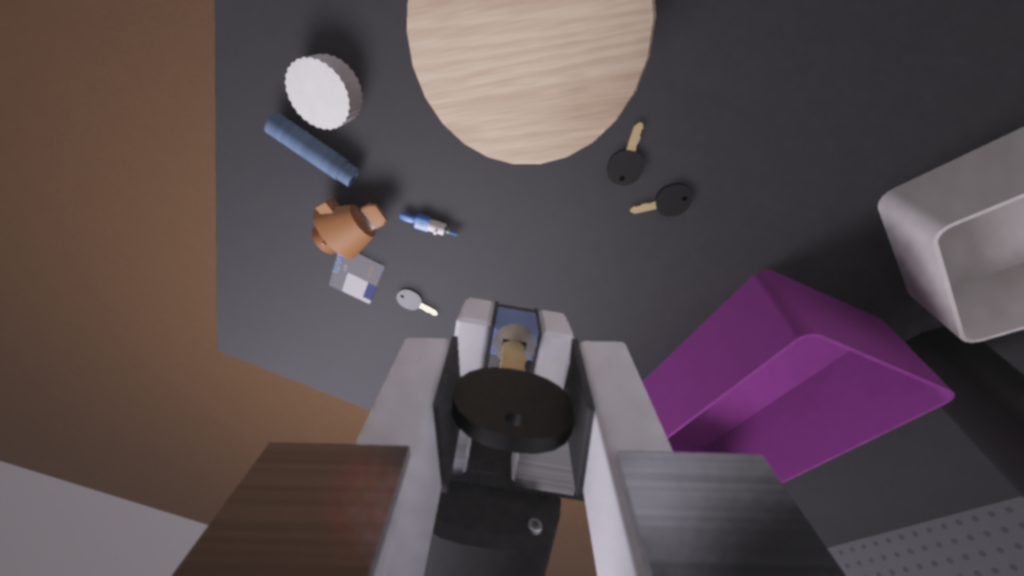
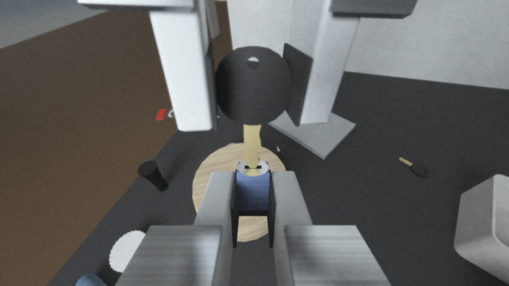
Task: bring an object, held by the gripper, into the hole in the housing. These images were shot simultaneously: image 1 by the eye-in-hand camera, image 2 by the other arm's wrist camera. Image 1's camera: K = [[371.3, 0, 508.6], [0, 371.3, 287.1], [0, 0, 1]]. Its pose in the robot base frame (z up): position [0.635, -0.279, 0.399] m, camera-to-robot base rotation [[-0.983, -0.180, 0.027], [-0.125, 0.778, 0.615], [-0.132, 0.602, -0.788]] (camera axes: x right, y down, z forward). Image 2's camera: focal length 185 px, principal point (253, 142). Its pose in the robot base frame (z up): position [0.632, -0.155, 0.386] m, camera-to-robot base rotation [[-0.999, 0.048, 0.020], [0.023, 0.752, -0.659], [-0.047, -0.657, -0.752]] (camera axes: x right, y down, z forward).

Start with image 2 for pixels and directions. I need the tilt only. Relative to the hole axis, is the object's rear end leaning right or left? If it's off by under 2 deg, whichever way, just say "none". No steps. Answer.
none
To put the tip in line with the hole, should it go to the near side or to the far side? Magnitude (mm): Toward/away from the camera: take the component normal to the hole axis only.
Near side, 0.1 mm
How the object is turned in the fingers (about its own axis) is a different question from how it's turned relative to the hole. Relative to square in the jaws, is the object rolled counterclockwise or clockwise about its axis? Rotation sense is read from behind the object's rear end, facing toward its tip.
Clockwise
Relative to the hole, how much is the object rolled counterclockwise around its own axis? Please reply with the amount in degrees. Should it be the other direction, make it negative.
0
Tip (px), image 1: (514, 344)
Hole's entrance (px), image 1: (514, 344)
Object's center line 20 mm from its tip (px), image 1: (513, 377)
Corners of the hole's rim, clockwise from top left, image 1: (503, 338), (526, 342), (525, 350), (501, 346)
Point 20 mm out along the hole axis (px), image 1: (513, 377)
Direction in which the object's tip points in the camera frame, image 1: [0.02, -0.25, 0.97]
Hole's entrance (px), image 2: (253, 167)
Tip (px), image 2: (253, 166)
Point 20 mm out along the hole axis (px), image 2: (253, 121)
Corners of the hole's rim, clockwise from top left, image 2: (244, 165), (261, 165), (261, 168), (244, 168)
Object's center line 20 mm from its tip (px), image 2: (253, 121)
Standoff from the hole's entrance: 0.2 mm
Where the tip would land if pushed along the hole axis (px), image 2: (253, 167)
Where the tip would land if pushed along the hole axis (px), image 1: (514, 344)
